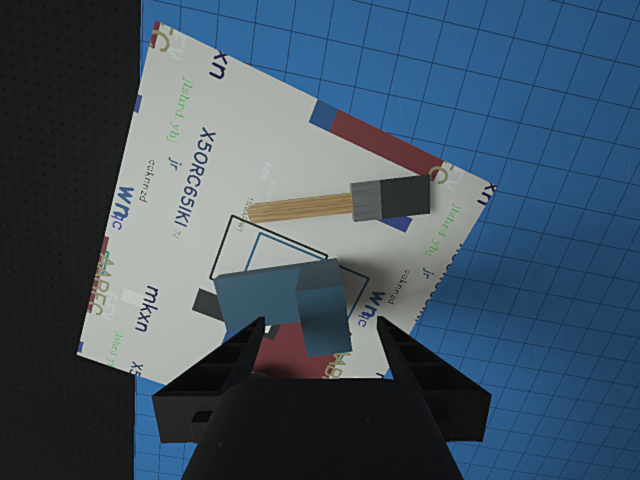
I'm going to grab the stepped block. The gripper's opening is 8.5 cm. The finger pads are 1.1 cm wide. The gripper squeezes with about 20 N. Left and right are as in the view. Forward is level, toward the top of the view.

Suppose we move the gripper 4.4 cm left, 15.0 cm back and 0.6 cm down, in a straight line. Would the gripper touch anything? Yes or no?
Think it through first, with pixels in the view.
Path of the gripper's tip: (320, 322) to (273, 462)
Height above the table: 7.0 cm to 6.4 cm
Nothing is in the way.
Answer: No

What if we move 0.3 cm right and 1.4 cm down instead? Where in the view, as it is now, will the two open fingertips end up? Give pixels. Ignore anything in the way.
(273, 312) and (376, 312)

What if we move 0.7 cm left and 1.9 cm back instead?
(257, 344) and (366, 344)

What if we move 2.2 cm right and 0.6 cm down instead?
(294, 318) and (402, 318)

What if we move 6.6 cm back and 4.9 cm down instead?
(279, 352) and (361, 352)

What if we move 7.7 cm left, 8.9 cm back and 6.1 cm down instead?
(212, 363) and (289, 363)

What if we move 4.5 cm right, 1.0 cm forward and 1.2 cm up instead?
(325, 319) and (446, 319)

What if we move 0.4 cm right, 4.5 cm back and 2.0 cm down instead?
(277, 355) and (373, 354)

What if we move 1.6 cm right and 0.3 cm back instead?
(286, 325) and (397, 325)
